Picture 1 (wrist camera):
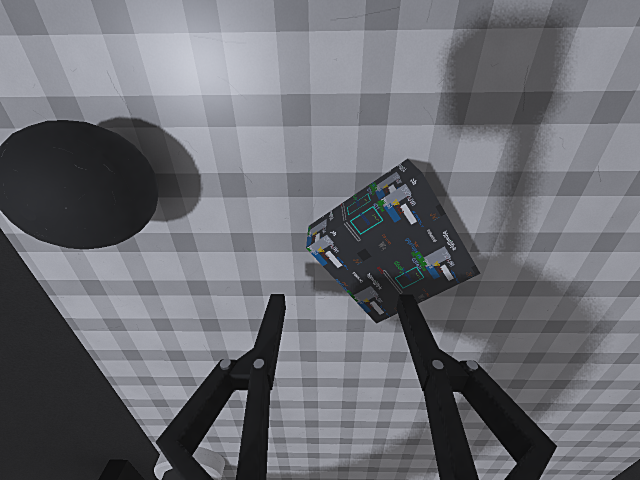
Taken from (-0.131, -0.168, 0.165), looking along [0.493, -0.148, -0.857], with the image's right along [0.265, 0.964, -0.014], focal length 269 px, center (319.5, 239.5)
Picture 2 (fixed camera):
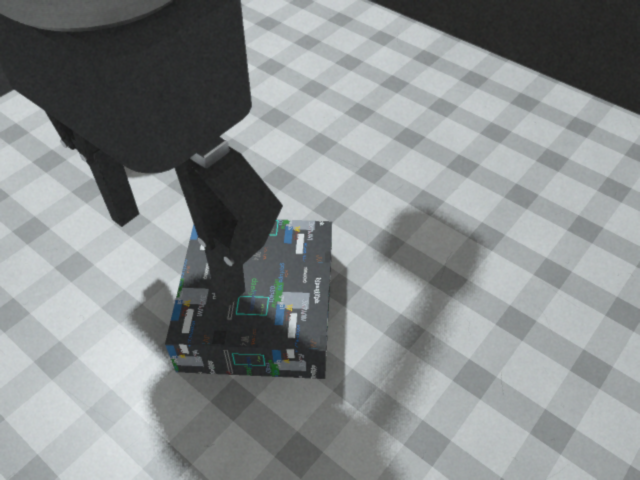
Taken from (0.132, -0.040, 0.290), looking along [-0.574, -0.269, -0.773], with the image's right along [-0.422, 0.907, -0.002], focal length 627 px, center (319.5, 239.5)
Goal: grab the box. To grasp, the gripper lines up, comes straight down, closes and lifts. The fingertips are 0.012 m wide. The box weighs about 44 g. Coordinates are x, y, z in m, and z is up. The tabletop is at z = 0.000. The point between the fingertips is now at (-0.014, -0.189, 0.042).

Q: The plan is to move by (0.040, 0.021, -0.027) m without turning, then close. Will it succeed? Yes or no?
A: No

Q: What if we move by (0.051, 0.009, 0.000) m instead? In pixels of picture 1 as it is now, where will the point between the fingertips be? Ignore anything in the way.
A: (369, 351)

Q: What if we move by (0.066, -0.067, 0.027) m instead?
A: (269, 416)

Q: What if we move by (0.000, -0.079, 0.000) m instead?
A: (224, 324)
